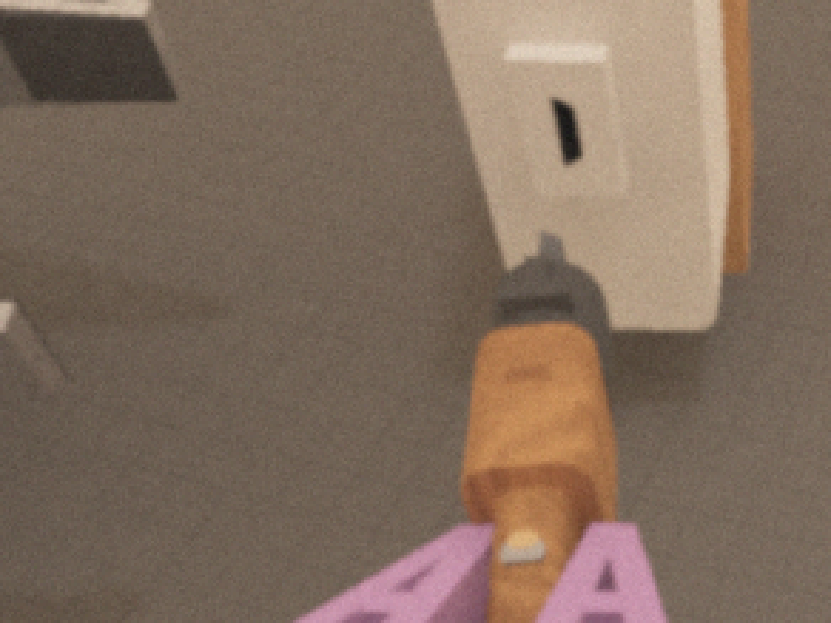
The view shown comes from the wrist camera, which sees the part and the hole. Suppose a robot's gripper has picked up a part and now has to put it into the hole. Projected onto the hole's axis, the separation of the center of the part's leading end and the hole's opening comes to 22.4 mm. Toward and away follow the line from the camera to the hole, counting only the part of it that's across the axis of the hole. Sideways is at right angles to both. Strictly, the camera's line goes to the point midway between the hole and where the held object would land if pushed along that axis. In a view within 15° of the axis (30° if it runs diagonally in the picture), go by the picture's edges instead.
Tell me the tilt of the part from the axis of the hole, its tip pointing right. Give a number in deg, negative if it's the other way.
-5
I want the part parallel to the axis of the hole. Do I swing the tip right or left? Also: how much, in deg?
Right, 5°
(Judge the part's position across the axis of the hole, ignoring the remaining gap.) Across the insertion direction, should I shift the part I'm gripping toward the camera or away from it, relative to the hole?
I should shift it toward the camera.
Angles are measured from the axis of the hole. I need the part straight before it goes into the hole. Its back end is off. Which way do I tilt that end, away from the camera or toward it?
Away from the camera.
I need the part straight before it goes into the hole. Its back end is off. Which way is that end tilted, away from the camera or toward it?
Toward the camera.
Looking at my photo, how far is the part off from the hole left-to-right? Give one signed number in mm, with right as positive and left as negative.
+2.8 mm
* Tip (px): (557,263)
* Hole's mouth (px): (568,132)
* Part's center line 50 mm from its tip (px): (544,527)
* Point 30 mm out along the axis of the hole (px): (535,265)
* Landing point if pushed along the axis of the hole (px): (579,166)
